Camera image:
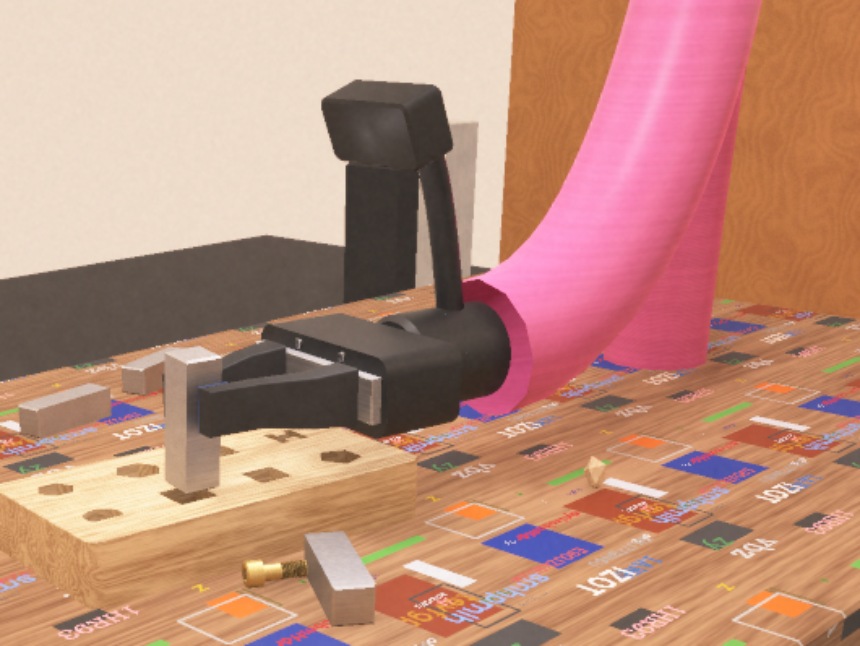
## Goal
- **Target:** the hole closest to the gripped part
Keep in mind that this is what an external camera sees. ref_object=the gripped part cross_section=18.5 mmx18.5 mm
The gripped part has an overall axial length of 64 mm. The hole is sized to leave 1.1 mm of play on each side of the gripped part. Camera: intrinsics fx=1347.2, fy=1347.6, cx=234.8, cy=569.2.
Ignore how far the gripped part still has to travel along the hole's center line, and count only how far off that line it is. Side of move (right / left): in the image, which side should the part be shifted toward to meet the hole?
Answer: Left
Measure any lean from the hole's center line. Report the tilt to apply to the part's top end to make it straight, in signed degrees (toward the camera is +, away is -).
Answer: -3°
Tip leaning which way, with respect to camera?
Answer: Away from the camera.
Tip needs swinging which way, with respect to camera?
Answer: Toward the camera.
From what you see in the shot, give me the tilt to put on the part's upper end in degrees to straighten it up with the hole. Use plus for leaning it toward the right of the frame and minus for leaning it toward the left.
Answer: -2°
